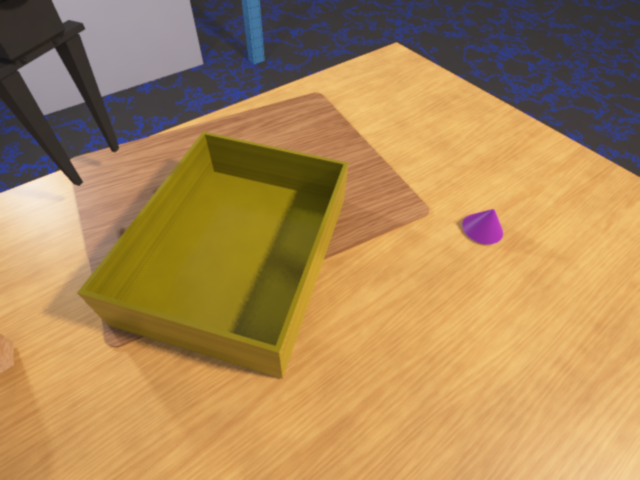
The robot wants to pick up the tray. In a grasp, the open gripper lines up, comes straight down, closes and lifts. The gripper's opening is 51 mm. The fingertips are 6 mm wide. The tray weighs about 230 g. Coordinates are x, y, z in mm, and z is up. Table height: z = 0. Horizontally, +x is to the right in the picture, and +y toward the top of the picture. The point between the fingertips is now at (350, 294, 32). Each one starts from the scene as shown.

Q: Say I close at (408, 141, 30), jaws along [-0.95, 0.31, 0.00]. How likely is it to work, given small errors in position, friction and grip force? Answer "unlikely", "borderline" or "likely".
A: likely

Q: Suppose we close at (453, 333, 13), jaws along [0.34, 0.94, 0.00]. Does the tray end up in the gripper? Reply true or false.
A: false

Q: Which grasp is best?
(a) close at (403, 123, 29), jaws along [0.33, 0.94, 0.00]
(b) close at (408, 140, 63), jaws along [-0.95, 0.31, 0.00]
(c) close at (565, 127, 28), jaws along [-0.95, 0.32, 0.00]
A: (c)
